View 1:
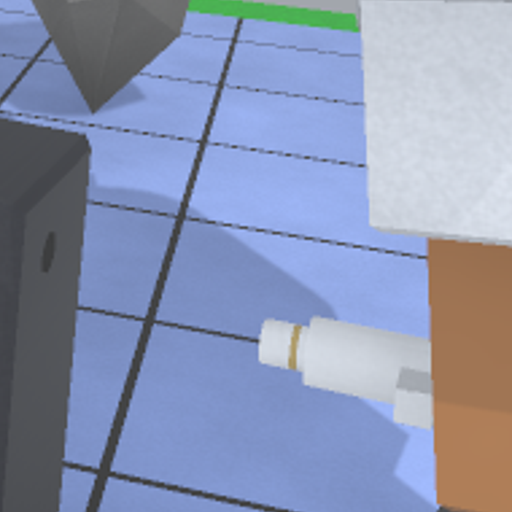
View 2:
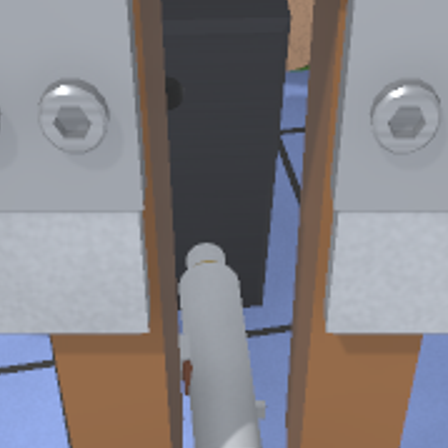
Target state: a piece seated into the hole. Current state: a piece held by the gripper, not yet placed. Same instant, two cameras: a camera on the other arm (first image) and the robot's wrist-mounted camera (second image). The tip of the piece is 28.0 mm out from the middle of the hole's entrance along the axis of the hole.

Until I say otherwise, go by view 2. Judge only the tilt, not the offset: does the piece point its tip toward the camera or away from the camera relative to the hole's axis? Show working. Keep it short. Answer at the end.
If it were straight, the piece would be seen about 44° from end-on
It's seen about 42° from end-on
Its rear end leans 44 - 42 = 2° toward the camera, so its tip points away from the camera
Final answer: Away
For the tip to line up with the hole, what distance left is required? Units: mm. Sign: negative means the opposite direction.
3.0
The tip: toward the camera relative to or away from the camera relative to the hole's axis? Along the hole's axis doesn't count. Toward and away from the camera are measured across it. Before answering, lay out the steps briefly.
View 2: tip at (205, 257), hole at (165, 94)
View 1: tip at (262, 340), hole at (48, 252)
Let g be the gap along the axis, d the offset away from view 2's camera, and s the offset to the right in view 2
s ≈ 3.0 mm
In view 2 it looks 22.0 mm out along the axis: 0.58 g + 0.82 d - 0.01 s = 22.0
In view 1 it looks 28.7 mm out along the axis: 0.97 g + 0.12 d + 0.22 s = 28.7
Solving: g = 28.0 mm, d = 7.0 mm
Final answer: Away
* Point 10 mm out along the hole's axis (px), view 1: (122, 269)
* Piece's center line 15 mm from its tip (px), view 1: (386, 366)
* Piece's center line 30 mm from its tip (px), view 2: (224, 418)
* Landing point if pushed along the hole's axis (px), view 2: (189, 132)
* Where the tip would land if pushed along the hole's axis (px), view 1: (53, 290)
